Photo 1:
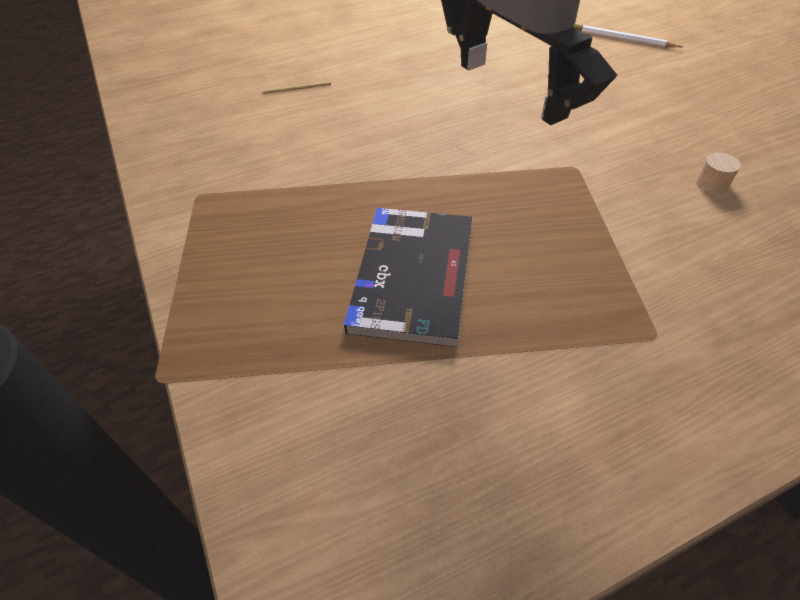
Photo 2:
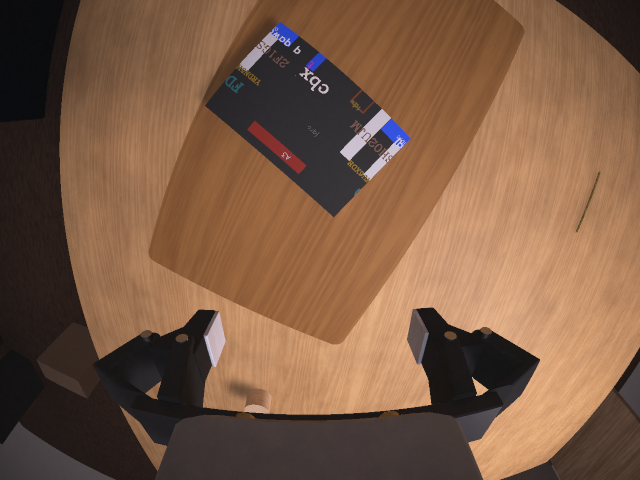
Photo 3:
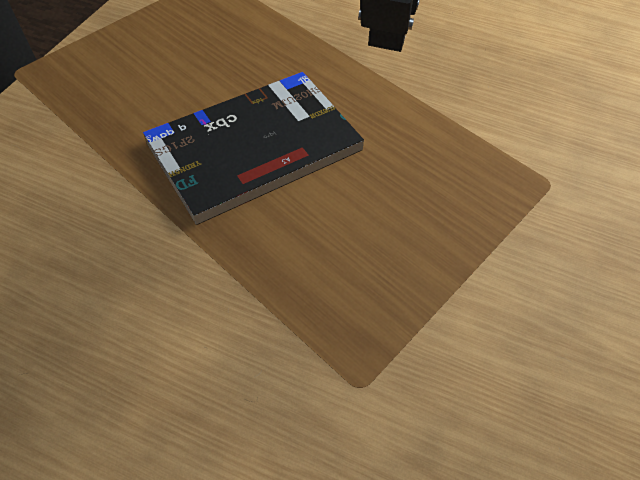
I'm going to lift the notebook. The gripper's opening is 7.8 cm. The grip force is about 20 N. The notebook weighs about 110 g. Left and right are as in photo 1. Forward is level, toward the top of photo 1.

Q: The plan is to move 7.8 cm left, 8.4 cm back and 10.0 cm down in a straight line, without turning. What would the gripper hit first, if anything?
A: Nothing
